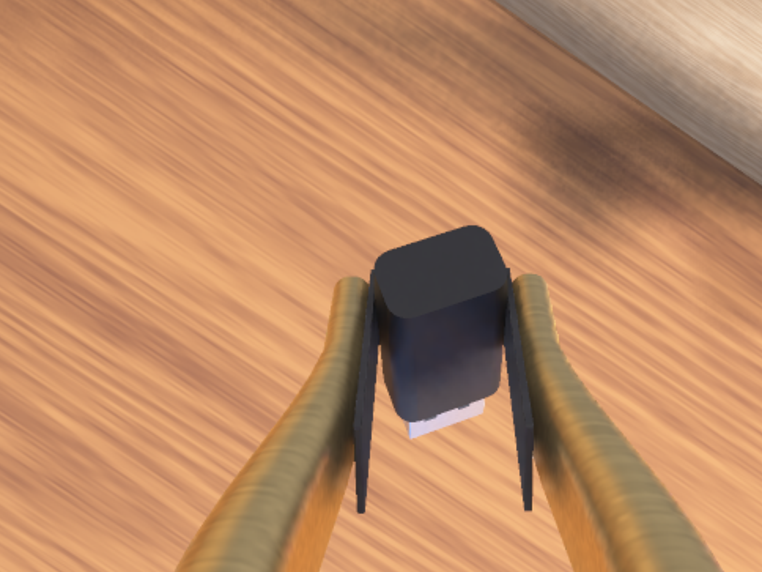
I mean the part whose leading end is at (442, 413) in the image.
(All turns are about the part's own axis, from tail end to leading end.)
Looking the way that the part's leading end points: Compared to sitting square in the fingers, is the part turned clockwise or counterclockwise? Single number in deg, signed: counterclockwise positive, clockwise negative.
+20

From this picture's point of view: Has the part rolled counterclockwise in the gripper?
yes

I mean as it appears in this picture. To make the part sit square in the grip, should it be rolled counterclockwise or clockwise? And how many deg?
20° clockwise

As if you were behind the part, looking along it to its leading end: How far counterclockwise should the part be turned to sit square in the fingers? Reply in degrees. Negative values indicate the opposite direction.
-20
